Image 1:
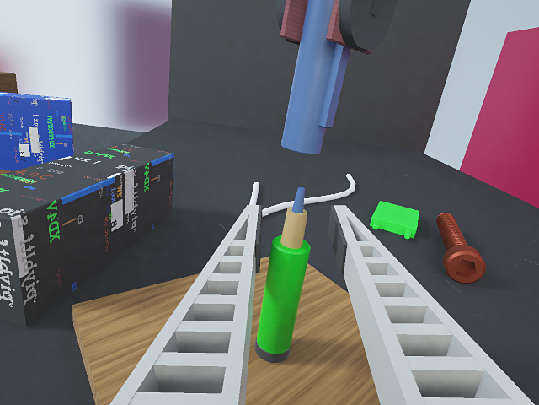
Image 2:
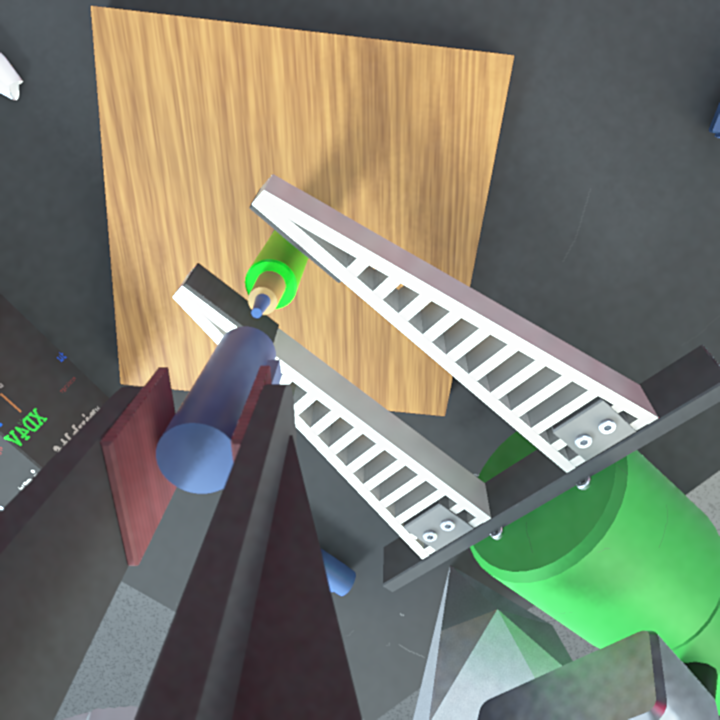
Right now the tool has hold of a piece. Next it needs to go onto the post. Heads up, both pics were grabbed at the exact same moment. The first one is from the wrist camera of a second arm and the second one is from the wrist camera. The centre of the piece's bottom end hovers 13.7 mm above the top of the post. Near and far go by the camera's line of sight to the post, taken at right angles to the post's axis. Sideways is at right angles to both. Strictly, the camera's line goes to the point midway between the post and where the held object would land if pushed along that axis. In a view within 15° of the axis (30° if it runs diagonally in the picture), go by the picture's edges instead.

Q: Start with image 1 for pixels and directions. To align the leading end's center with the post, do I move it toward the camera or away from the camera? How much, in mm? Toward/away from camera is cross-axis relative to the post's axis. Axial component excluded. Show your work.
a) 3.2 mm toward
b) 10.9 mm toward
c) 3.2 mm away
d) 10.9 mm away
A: Image 1: leading end at (300, 149), post at (301, 188)
Image 2: leading end at (247, 353), post at (256, 313)
Let g be the gap along the axis, d the offset away from image 1's camera, and s the offset to the right in image 1
s ≈ -2.7 mm
In image 1 it looks 12.2 mm out along the axis: 0.96 g + 0.29 d = 12.2
In image 2 it looks 2.0 mm across the axis (right is positive): -0.93 d + 0.37 s = 2.0
Solving: g = 13.7 mm, d = -3.2 mm
Final answer: c
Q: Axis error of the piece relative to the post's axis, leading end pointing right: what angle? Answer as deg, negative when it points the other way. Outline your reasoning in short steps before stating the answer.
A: Leading end at (300, 149)
30 mm back along its center line: (321, 47)
If it were straight, that would be at (318, 47)
The difference has a component of 3.3 px right
At about 3.46 px/mm, that's 3.3 / 3.46 = 1.0 mm
Its rear end leans asin(1.0 / 30) = 2° that way, so its leading end points left
Final answer: -2
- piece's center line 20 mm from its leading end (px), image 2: (227, 394)
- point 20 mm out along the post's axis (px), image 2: (239, 347)
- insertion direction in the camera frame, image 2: [0.02, -0.43, 0.90]
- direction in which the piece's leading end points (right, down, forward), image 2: [0.00, -0.40, 0.92]
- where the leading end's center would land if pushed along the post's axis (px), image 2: (258, 329)
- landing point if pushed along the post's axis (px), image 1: (293, 189)
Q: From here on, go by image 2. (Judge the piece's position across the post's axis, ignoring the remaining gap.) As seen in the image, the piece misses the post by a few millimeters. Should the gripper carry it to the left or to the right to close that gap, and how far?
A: To the left, 2.0 mm
